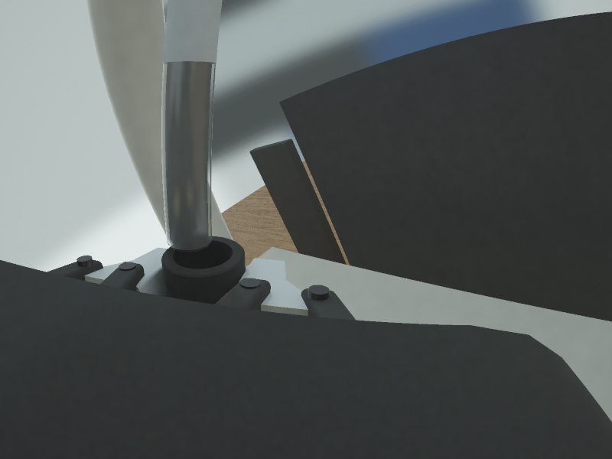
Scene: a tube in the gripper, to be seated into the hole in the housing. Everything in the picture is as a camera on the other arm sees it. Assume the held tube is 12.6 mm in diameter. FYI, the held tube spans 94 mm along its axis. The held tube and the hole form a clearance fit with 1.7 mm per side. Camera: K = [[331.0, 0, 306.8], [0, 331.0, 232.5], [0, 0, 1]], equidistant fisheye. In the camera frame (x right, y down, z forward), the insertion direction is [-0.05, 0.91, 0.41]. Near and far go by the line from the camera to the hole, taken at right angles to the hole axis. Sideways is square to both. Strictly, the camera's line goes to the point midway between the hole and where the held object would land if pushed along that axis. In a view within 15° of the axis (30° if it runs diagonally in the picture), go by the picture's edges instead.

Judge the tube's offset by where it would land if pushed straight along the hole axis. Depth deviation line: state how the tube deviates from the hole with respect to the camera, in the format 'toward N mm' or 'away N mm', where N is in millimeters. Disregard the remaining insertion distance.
away 5.5 mm

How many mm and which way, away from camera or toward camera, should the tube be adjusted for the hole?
5.5 mm toward the camera.

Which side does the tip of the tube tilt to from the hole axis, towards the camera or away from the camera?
away

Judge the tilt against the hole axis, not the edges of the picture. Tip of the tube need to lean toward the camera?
Yes

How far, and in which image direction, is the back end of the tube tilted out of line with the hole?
2.5° to the right
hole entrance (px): (202, 253)
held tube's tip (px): (189, 242)
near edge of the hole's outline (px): (205, 268)
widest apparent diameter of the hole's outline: 60 px
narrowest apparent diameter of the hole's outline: 28 px
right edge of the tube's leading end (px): (209, 241)
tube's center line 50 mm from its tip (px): (190, 49)
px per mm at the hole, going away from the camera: 1.8
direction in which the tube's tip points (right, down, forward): [-0.10, 0.90, 0.42]
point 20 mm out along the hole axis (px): (196, 178)

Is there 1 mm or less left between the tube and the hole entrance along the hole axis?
yes
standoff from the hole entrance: 0.0009 m
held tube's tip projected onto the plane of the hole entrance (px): (190, 245)
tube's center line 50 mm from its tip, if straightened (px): (181, 50)
